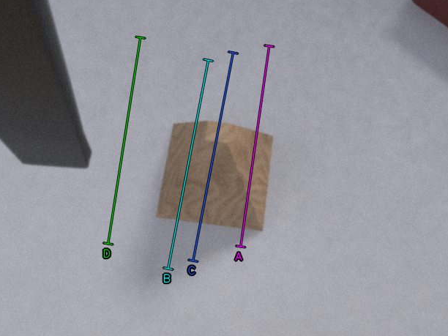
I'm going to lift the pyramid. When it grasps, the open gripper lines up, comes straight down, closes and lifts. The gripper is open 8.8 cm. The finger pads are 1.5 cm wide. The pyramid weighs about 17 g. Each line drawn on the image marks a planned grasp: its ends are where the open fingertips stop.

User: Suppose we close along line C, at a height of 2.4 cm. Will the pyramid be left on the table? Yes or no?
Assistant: No
